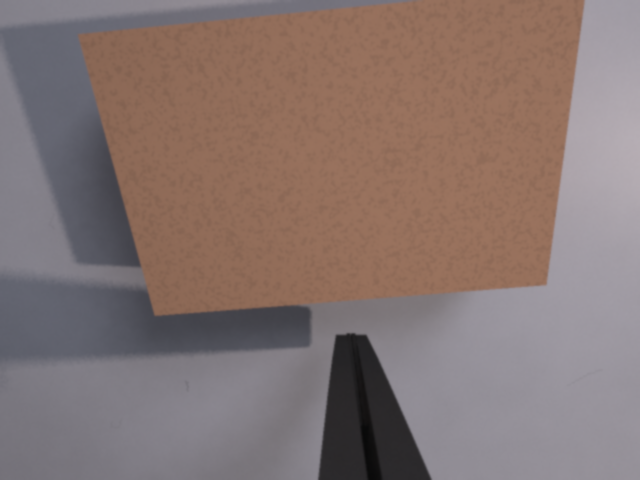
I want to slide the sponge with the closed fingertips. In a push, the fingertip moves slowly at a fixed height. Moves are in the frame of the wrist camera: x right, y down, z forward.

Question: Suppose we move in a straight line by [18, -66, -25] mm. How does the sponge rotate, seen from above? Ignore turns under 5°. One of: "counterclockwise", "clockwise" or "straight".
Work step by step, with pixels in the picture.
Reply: The push goes from [349, 353] to [431, 107].
In the picture, it goes mostly up.
The center of mass is at [336, 163].
The push's line passes right of the center of mass.
Pushing up, right of the center of mass, turns it counterclockwise.
Answer: counterclockwise
